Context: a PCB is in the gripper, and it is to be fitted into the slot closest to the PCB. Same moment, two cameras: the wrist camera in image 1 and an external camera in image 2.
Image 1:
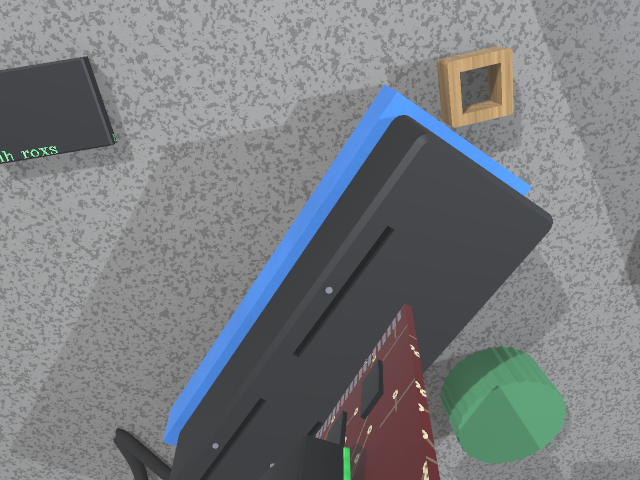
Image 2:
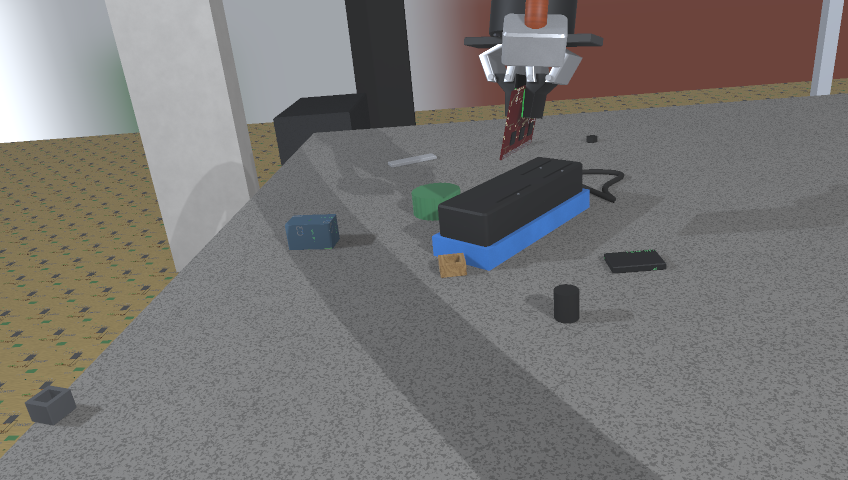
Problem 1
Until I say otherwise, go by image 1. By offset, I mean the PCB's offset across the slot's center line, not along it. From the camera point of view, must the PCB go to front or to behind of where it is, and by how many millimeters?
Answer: To front, 2.7 mm

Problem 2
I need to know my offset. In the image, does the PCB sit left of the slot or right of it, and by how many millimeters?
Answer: Left of it, 3.0 mm

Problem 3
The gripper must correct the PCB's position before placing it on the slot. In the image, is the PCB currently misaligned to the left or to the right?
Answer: To the left

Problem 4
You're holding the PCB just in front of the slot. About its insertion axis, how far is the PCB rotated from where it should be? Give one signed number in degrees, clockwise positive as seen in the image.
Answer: -5°

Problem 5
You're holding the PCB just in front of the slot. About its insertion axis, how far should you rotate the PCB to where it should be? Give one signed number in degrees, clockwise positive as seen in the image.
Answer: +5°

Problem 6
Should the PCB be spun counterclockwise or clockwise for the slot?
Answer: Clockwise

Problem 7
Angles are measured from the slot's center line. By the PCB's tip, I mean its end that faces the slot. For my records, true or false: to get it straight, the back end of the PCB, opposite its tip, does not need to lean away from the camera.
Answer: False

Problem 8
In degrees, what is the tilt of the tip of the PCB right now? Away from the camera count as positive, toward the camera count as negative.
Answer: +11°

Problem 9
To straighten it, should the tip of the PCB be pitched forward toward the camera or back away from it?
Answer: The tip should be pitched forward toward the camera.

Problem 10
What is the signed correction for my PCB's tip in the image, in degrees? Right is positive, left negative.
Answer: -10°
